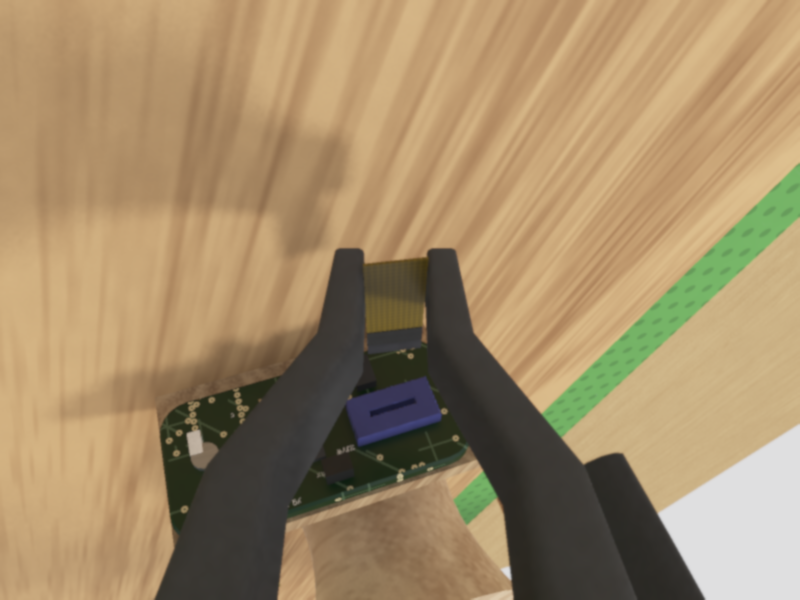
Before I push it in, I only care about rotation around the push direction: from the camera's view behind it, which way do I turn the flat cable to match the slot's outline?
Counterclockwise
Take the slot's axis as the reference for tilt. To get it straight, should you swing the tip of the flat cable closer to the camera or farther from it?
closer
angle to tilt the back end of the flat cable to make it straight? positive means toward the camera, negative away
-2°
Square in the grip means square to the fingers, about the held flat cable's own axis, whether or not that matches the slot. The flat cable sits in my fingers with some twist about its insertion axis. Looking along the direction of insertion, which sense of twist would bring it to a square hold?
Clockwise
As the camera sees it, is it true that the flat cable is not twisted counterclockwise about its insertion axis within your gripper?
No
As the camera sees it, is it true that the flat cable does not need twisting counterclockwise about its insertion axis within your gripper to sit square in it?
Yes
